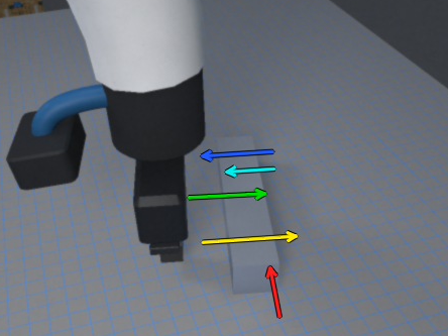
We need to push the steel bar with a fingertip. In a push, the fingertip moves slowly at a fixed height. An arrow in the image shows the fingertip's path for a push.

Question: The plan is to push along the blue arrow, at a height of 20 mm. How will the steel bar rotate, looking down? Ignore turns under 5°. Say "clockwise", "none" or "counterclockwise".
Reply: counterclockwise
